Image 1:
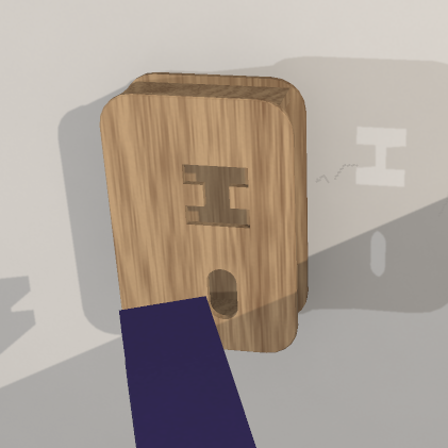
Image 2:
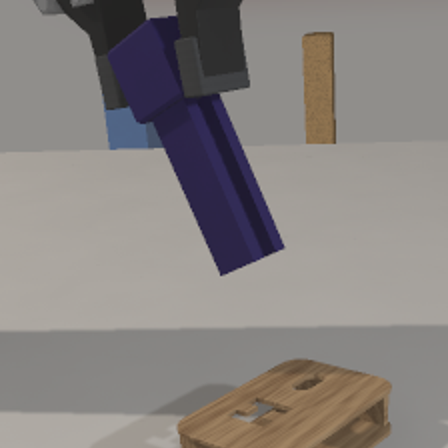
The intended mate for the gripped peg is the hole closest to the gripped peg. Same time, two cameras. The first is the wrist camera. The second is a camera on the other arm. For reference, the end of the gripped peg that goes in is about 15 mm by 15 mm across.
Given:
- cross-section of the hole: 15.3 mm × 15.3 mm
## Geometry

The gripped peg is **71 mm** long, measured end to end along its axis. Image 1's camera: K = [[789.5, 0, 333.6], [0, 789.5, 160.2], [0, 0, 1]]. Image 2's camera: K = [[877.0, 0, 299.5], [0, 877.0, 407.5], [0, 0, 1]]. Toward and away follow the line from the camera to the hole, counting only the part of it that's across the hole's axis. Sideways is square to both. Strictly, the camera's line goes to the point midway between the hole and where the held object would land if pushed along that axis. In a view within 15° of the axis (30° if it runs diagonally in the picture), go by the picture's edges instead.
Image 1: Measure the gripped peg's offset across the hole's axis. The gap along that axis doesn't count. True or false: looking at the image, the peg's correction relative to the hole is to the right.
False

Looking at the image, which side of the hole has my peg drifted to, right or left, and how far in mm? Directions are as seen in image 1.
Right, 6 mm

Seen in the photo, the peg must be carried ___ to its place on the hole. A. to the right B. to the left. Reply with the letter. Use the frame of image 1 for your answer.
B

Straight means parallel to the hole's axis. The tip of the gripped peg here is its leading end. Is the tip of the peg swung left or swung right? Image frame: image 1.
It's swung left.

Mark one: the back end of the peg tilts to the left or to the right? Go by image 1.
right

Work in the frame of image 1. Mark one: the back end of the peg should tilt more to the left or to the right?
left

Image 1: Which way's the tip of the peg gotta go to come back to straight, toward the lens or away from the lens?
Toward

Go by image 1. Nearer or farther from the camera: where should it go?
nearer
